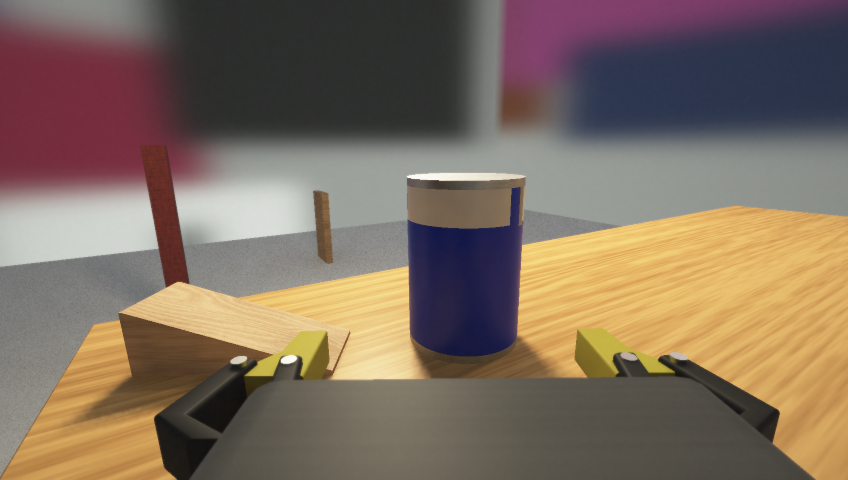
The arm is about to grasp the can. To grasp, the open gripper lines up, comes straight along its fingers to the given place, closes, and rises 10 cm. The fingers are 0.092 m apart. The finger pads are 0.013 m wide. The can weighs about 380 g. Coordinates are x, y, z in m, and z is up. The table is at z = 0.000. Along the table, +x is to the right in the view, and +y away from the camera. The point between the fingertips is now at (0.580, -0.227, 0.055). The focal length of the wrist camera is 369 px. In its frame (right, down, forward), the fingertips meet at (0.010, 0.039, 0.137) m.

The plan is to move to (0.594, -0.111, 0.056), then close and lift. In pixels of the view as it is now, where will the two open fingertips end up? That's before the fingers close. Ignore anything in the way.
(392, 256) and (528, 255)

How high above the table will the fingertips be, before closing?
0.056 m

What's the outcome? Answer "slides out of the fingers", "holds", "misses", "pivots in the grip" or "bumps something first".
holds

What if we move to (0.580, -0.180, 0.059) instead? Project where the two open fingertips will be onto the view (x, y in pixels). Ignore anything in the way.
(351, 289) and (538, 288)

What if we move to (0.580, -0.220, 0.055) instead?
(333, 337) and (568, 335)
